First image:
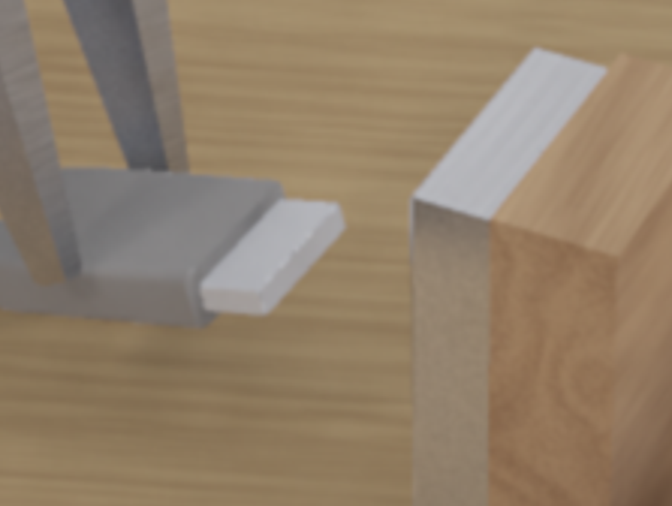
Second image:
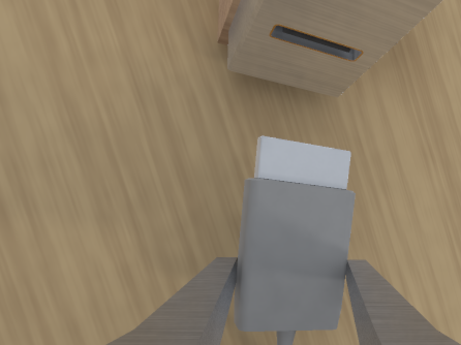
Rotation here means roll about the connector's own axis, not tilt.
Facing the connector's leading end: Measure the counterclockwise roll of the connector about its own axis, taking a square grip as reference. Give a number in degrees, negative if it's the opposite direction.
+17.8

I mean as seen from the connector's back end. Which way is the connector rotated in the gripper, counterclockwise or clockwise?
Clockwise
